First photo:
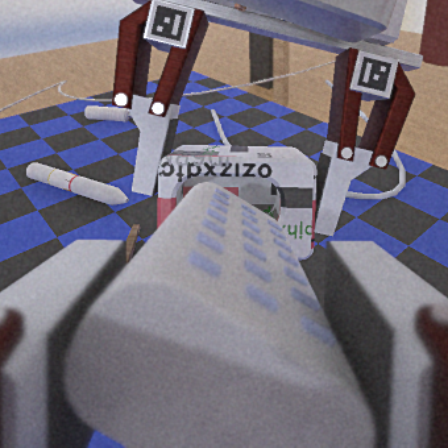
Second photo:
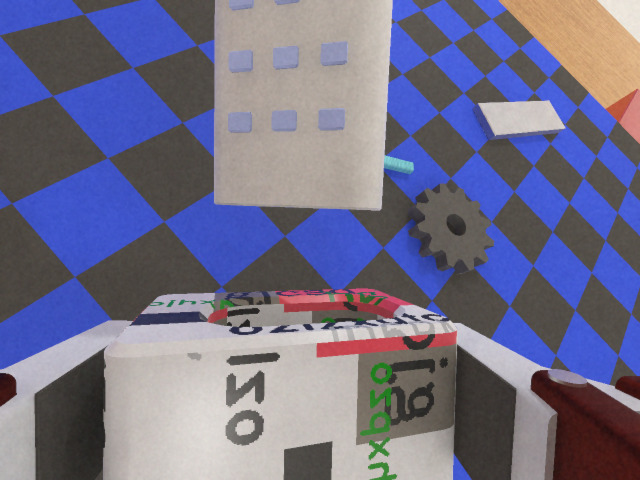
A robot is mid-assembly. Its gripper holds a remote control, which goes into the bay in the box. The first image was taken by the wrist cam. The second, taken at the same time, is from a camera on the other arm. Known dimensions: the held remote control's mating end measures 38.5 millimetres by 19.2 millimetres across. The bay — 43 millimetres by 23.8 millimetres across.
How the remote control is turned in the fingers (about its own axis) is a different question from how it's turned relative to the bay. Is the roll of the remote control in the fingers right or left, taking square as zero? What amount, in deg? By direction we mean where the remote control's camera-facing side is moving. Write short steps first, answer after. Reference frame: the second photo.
Across its tip, its midline runs from (224, 204) to (379, 210)
Square in the fingers, that would run from (212, 204) to (371, 210)
So it's rolled about 30° left
Answer: 30° left
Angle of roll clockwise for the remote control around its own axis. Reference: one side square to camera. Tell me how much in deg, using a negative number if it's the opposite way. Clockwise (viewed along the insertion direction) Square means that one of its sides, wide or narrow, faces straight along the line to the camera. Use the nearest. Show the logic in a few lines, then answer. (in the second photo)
Across its tip, its midline runs from (224, 204) to (379, 210)
Square to the camera, that would run from (214, 204) to (376, 210)
So it's rolled about 18° clockwise
Answer: 18
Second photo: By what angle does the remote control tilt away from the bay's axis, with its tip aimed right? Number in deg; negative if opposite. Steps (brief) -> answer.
Tip at (297, 207)
30 mm back along its center line: (301, 73)
If it were straight, that would be at (299, 77)
The difference has a component of 1.2 px right
At about 4.4 px/mm, that's 1.2 / 4.4 = 0.3 mm
Its rear end leans asin(0.3 / 30) = 1° that way, so its tip points left
Answer: -1
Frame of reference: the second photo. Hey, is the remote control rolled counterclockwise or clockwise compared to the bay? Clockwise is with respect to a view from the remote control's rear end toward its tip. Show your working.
Across its tip, its midline runs from (224, 204) to (379, 210)
Matched to the bay, that would run from (212, 204) to (371, 210)
So it's rolled about 30° clockwise
Answer: clockwise
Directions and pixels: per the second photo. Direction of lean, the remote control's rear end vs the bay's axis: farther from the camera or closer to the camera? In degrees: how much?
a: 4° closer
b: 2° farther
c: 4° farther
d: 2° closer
a
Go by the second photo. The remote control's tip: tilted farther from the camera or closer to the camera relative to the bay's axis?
farther
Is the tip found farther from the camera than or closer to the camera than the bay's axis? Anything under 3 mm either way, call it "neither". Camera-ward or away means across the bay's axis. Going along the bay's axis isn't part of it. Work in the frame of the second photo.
neither
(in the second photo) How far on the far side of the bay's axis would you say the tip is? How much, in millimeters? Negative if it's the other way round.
0.6
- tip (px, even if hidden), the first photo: (232, 225)
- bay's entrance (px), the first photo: (228, 206)
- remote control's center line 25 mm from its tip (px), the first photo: (231, 243)
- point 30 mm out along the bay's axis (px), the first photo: (225, 227)
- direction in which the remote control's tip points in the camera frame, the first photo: [-0.06, 0.01, 1.00]
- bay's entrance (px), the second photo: (305, 307)
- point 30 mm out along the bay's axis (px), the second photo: (308, 177)
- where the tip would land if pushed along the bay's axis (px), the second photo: (295, 306)
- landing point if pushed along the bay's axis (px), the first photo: (233, 209)
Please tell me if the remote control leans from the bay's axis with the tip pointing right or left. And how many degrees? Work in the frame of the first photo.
1° left
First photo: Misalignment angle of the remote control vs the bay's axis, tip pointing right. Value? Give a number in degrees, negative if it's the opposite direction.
-1
